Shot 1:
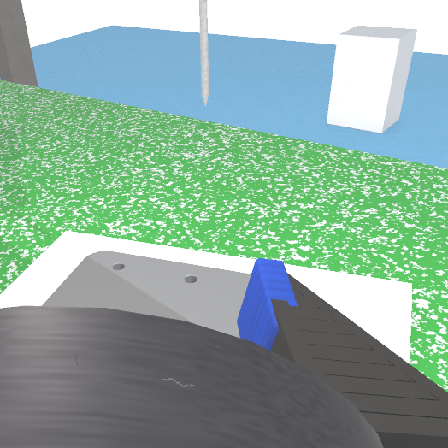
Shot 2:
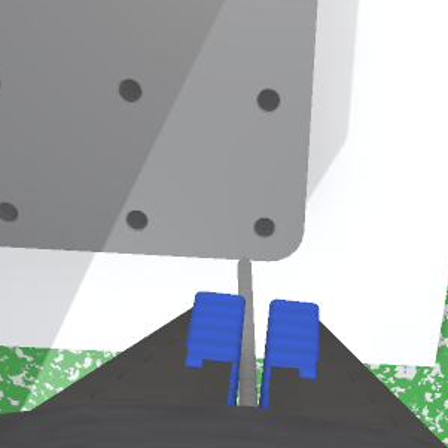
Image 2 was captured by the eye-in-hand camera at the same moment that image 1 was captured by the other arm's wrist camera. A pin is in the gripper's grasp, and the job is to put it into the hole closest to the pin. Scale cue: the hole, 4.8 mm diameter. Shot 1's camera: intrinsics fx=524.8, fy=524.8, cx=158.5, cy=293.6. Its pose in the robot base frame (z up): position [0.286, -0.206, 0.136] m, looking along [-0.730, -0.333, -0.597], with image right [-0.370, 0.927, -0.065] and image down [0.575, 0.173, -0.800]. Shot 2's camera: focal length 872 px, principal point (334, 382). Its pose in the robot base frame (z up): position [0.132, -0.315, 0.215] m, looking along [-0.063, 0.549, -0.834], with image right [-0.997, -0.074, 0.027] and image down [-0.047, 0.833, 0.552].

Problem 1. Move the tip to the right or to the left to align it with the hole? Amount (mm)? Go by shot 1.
Left, 6.1 mm
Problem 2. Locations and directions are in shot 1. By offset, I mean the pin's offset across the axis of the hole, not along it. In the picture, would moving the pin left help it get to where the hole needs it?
Yes
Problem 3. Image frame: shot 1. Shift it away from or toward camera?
Away
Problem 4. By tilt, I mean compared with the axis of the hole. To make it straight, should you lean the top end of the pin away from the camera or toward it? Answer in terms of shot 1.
toward
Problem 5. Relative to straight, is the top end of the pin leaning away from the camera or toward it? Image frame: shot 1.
It leans 4 degrees away from the camera.
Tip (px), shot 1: (205, 105)
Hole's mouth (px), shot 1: (190, 278)
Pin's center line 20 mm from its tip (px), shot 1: (203, 29)
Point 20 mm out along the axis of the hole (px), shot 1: (189, 231)
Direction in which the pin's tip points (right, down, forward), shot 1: [0.07, 0.84, 0.53]
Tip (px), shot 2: (244, 256)
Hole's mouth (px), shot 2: (268, 100)
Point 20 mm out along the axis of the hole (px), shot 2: (264, 129)
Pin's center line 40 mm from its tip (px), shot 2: (248, 388)
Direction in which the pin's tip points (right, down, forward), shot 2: [-0.10, -0.52, 0.85]
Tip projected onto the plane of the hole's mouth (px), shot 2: (261, 131)
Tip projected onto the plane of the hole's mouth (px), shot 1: (207, 283)
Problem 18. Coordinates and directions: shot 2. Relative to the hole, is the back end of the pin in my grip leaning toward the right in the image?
Yes
